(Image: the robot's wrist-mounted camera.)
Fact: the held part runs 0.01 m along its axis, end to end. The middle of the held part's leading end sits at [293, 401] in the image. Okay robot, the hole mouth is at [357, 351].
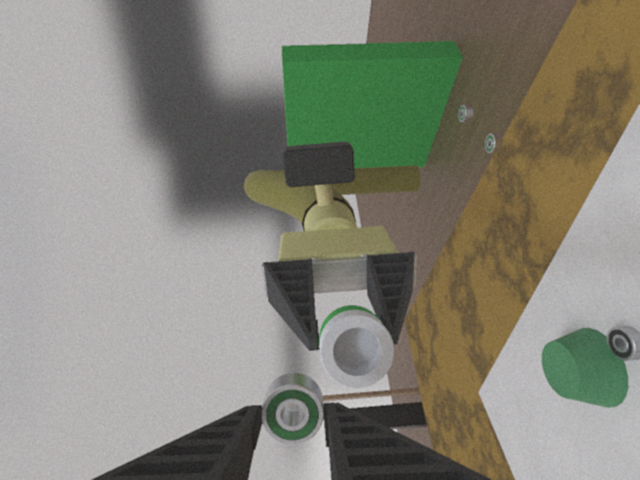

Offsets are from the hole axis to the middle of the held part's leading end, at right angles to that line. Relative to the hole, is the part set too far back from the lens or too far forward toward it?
Too far back from the lens, 5.6 mm.

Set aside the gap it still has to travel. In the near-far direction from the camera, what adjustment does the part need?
Move it nearer the camera.

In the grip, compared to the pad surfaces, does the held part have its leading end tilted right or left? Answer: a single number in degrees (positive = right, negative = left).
0.6

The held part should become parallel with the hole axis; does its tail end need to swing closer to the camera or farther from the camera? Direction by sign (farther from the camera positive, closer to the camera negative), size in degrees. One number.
-3.4

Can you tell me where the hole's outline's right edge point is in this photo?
[381, 348]

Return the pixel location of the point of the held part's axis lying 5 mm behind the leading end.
[293, 408]

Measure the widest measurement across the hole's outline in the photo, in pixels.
49 px

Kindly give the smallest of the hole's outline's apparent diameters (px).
48 px

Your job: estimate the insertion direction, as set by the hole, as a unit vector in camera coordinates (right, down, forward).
[-0.02, -0.02, 1.00]

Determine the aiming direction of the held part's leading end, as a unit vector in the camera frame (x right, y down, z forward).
[-0.02, -0.08, 1.00]

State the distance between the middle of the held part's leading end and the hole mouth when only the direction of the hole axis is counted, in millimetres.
28.8 mm

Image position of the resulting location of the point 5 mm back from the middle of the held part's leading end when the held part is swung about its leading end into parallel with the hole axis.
[293, 407]

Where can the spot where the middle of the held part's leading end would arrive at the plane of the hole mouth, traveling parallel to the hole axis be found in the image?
[296, 372]

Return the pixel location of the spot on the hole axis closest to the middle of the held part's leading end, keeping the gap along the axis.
[366, 376]
